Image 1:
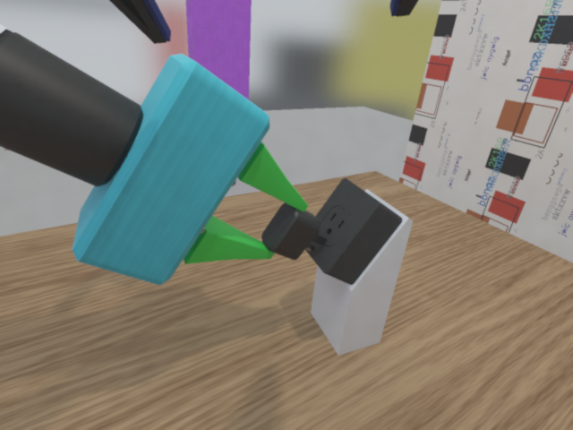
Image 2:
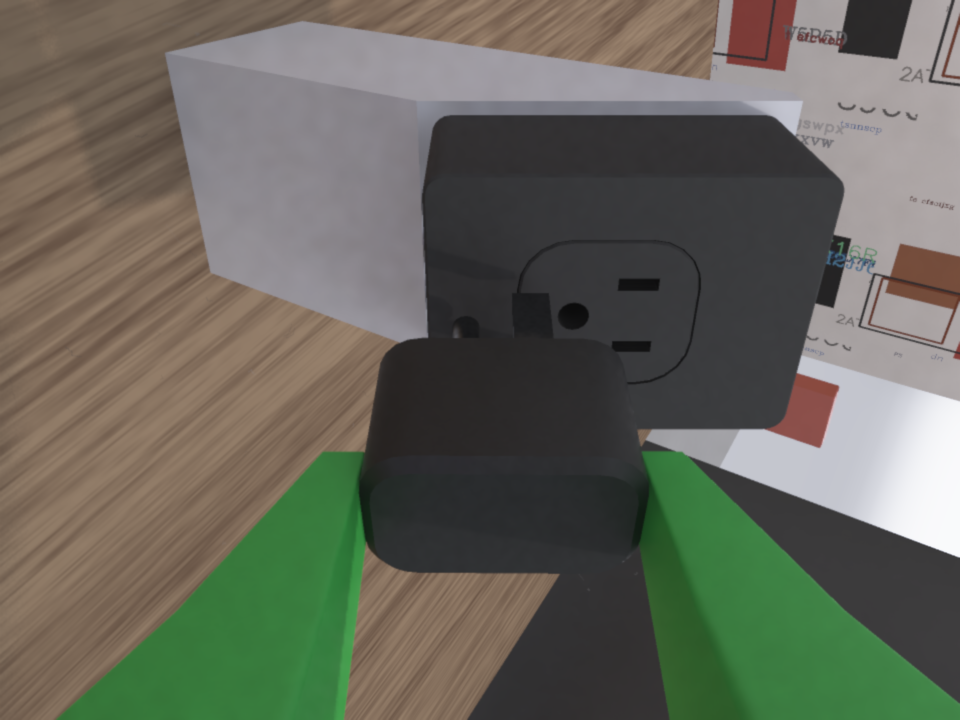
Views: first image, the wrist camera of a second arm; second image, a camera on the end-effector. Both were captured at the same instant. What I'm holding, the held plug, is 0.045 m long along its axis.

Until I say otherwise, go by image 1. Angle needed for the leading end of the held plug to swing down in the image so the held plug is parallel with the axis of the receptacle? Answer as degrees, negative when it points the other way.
1.5

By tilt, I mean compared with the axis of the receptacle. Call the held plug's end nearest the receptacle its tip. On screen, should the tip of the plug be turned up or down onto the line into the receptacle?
down

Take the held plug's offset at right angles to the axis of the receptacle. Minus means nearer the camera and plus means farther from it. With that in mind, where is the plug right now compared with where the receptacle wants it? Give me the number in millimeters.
+3.9 mm

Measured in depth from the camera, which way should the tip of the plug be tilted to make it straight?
Toward the camera

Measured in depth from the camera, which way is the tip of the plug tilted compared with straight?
Away from the camera
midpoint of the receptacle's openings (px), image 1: [333, 225]
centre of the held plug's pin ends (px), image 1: [317, 243]
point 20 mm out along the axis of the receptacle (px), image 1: [316, 216]
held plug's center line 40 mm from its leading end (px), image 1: [282, 227]
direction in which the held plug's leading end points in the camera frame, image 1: [0.69, 0.35, 0.63]
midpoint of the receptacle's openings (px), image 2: [606, 316]
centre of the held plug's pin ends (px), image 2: [499, 325]
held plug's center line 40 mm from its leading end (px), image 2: [502, 497]
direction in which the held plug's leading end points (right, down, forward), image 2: [0.01, -0.62, 0.79]
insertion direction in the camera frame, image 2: [0.00, -0.55, 0.84]
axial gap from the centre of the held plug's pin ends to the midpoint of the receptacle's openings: 2.8 mm
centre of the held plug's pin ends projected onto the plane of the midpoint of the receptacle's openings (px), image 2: [499, 317]
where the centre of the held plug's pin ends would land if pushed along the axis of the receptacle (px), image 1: [319, 244]
